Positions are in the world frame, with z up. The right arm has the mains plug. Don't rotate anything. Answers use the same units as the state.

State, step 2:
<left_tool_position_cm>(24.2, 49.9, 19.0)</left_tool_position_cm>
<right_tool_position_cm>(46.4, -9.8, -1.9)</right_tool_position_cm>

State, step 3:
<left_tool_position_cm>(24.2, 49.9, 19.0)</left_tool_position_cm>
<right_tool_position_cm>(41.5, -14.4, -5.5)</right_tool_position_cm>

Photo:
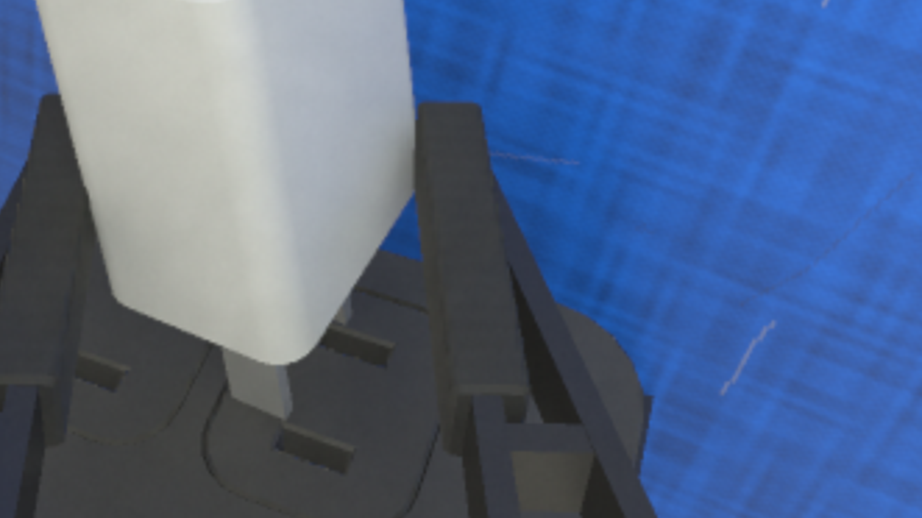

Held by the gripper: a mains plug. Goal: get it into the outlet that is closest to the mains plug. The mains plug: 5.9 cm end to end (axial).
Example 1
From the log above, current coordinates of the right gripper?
(41.5, -14.4, -5.5)

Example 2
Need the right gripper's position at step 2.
(46.4, -9.8, -1.9)
